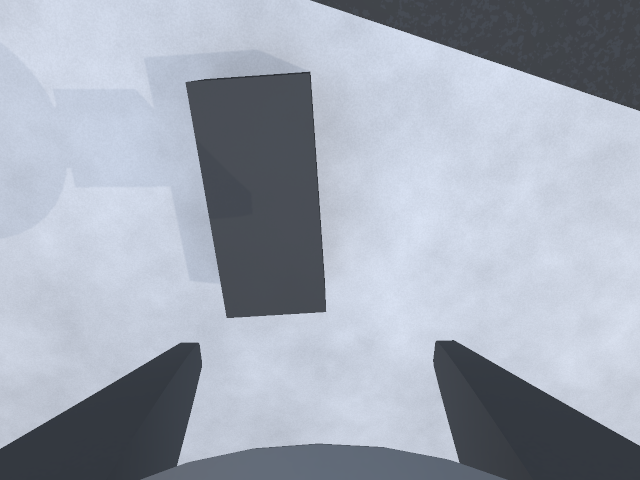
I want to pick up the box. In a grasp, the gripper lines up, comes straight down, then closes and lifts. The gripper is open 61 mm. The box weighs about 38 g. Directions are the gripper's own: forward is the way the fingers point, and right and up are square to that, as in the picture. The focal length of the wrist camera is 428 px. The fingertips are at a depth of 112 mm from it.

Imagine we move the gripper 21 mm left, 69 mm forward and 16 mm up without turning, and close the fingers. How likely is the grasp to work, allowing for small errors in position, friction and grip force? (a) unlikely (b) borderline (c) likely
a

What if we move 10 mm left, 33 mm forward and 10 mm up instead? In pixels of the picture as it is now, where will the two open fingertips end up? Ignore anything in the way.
(192, 265) and (381, 263)

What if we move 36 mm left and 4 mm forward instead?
(72, 344) and (298, 342)

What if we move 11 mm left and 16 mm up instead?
(150, 299) and (398, 297)

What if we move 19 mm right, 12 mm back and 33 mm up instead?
(260, 259) and (555, 257)

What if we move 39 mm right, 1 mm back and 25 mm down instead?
(347, 426) and (561, 424)

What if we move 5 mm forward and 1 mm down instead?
(205, 342) and (429, 340)

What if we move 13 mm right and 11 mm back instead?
(242, 382) and (499, 380)
